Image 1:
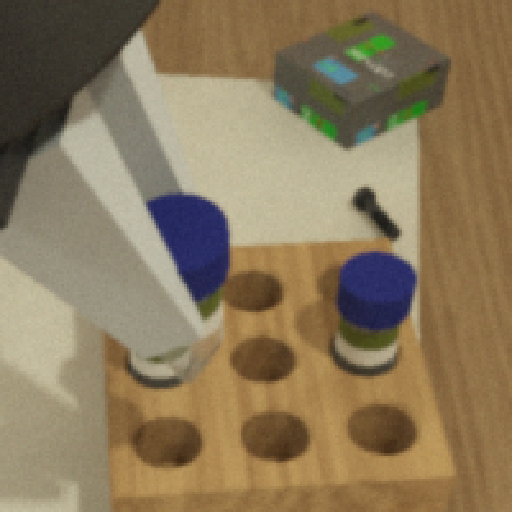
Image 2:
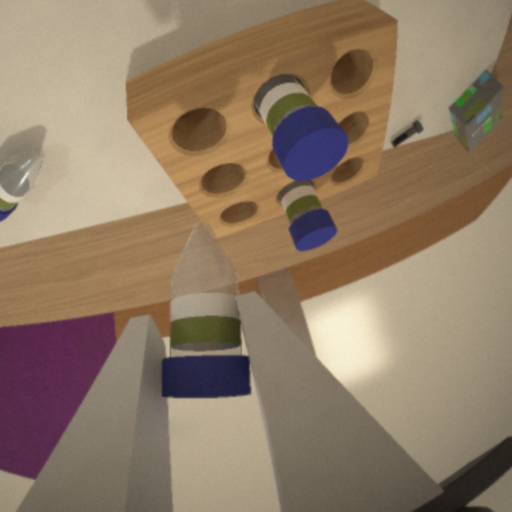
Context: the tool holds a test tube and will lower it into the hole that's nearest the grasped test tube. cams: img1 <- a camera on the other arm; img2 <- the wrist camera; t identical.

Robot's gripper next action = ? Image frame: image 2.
Tilt the test tube's rear end 9.3 degrees right, pivoting on its leading end. Shift the test tube 7.9 mm right and 7.5 mm closer to the camera. Then guide it straight in.
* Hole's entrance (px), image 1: (167, 439)
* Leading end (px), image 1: (188, 375)
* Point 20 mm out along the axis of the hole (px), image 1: (166, 392)
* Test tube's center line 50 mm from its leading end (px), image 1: (178, 242)
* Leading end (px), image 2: (202, 225)
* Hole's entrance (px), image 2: (200, 133)
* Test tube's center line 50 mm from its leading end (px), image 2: (206, 385)
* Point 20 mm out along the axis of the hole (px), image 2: (212, 171)
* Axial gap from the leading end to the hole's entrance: 34.9 mm
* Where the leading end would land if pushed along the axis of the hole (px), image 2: (184, 151)
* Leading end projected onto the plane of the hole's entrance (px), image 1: (189, 460)
